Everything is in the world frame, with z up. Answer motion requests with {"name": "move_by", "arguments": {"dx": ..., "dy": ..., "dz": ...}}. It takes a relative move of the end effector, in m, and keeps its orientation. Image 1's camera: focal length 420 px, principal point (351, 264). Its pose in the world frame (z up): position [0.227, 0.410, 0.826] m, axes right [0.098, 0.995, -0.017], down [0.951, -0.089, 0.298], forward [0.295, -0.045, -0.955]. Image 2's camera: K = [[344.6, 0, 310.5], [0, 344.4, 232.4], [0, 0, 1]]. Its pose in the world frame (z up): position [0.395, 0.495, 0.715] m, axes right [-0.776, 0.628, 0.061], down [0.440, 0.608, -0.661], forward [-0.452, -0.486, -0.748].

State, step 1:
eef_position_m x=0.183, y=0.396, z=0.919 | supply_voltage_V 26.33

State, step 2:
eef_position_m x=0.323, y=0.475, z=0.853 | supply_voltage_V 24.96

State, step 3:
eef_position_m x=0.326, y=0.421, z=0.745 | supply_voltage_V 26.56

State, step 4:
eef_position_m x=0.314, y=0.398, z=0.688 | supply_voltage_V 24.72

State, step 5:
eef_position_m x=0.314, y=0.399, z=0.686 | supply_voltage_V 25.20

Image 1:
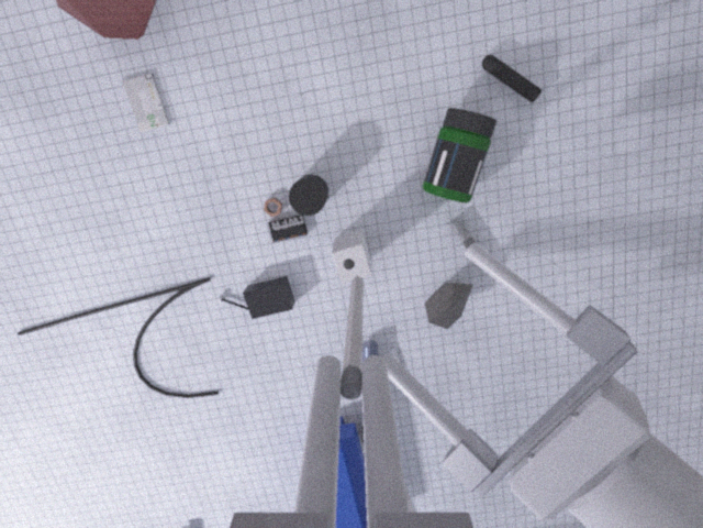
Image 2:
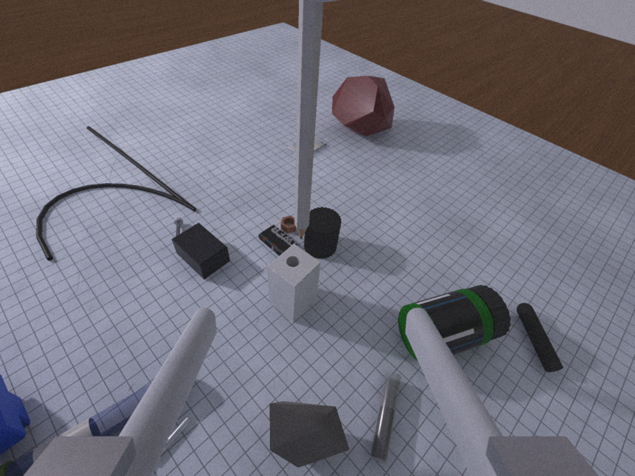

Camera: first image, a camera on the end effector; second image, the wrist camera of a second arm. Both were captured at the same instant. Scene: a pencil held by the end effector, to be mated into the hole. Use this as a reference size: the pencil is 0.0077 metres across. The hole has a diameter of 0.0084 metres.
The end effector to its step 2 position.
{"name": "move_by", "arguments": {"dx": 0.009, "dy": 0.076, "dz": 0.167}}
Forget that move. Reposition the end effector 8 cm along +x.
{"name": "move_by", "arguments": {"dx": 0.080, "dy": 0.000, "dz": 0.000}}
